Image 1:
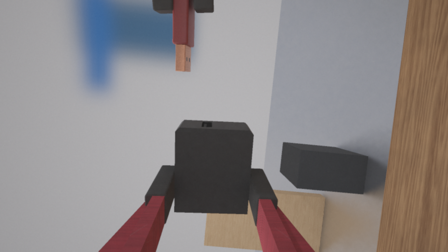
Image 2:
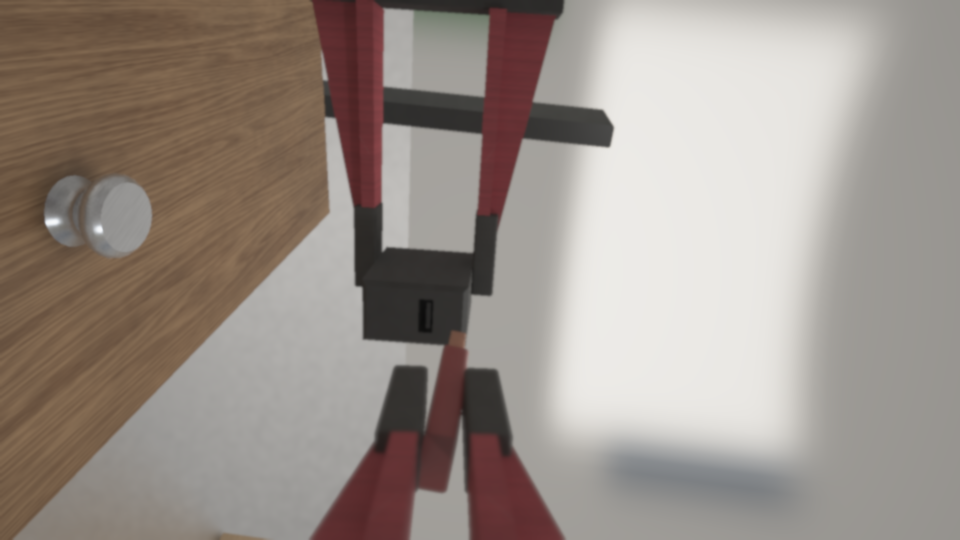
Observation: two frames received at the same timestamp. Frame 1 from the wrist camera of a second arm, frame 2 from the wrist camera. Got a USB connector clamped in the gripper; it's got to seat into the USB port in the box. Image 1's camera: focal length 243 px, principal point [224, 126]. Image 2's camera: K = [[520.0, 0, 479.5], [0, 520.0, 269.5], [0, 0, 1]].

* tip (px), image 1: [183, 71]
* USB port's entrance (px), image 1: [207, 124]
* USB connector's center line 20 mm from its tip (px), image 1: [184, 27]
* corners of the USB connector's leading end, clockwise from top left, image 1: [175, 71], [184, 71], [190, 71], [182, 71]
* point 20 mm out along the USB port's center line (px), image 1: [208, 85]
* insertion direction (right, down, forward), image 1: [-0.05, 0.98, 0.21]
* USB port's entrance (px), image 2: [425, 316]
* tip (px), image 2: [455, 349]
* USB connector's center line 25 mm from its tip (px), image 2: [447, 394]
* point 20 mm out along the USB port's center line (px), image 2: [417, 341]
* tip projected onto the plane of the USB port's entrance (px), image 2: [461, 315]
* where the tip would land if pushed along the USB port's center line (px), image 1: [182, 123]

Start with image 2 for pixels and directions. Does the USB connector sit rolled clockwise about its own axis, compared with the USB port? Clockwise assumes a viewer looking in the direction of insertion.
yes

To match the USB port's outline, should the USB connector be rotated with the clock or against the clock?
against

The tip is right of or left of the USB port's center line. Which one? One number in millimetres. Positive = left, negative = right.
-11.9

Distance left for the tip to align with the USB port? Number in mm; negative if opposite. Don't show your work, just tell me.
11.9

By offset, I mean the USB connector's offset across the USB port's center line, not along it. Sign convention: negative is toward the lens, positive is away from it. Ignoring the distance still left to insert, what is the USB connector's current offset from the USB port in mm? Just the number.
-3.6

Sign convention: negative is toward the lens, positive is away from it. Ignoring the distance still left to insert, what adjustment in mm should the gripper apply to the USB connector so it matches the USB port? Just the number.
3.6

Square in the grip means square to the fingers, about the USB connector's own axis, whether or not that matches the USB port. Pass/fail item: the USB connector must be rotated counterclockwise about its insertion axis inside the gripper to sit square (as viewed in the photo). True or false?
True

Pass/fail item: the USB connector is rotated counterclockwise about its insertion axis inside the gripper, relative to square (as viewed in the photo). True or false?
False
